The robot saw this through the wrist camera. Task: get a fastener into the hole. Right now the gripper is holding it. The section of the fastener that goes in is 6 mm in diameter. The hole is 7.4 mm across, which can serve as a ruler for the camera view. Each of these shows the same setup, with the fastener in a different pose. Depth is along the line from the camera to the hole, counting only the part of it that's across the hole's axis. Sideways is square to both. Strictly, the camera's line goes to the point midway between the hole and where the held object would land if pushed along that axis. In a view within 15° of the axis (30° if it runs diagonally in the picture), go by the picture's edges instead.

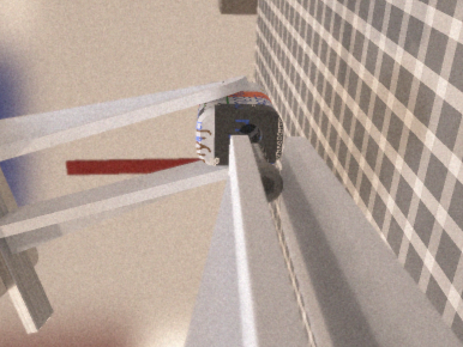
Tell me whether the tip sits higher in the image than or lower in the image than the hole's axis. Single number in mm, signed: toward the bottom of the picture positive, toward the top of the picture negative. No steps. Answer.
0.0
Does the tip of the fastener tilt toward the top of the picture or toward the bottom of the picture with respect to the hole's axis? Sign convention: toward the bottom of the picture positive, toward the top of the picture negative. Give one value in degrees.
0
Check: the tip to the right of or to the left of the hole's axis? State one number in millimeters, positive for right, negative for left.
0.0

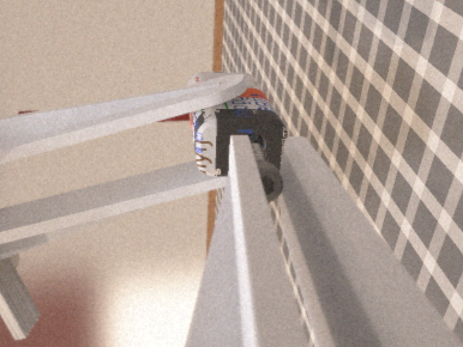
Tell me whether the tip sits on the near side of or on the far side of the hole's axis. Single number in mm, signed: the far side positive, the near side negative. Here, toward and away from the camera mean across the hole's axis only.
-2.1
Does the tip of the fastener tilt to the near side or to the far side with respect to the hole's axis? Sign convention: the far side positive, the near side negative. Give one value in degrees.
7
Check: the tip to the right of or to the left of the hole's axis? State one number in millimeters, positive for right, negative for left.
-0.4

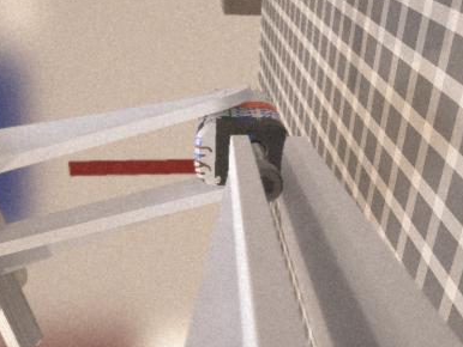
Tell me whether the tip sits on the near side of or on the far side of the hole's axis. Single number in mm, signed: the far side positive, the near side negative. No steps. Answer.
-0.7
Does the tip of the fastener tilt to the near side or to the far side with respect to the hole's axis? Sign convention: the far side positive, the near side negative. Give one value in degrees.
0

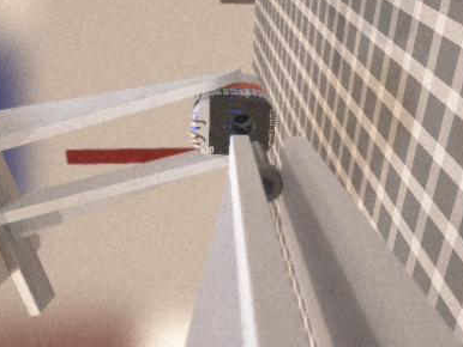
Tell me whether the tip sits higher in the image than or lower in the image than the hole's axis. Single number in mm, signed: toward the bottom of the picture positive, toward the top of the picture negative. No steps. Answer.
0.3
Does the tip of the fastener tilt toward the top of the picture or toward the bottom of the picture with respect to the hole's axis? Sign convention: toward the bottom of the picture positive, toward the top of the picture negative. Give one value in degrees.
0
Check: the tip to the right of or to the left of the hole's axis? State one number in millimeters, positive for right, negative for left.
1.9

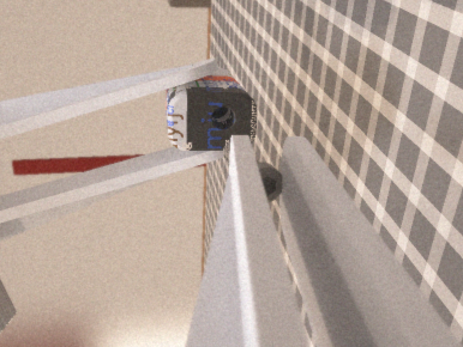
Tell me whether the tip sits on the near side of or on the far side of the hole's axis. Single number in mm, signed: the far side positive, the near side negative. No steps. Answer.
5.0
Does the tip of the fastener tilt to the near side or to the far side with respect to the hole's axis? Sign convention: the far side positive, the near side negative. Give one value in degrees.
-4

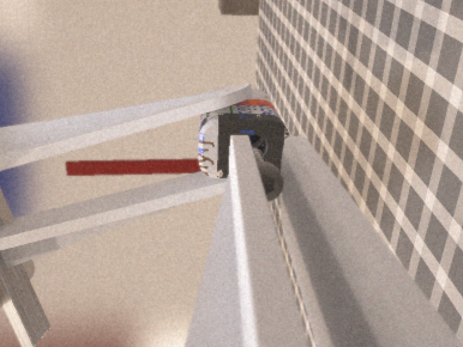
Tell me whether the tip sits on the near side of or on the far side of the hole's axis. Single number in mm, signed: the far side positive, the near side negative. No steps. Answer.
-0.4
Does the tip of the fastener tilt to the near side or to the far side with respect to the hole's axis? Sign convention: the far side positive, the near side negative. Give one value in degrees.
3
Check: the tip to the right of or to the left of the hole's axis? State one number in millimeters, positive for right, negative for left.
-1.2

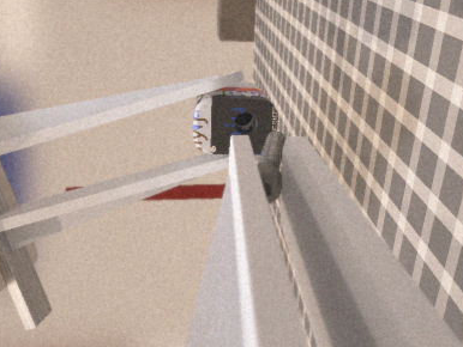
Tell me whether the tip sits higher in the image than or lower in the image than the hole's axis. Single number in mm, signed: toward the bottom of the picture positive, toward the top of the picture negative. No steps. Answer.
0.0
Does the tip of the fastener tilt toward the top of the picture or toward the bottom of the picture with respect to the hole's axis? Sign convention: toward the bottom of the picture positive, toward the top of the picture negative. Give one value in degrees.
-12
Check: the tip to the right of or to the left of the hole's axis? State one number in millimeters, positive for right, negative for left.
7.3

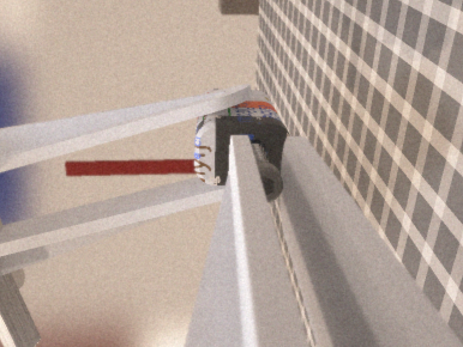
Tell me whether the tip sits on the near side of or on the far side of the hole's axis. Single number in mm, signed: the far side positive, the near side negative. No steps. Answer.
-0.1
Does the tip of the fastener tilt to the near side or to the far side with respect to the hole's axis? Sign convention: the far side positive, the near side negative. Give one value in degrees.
0
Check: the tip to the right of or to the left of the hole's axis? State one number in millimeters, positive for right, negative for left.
0.0
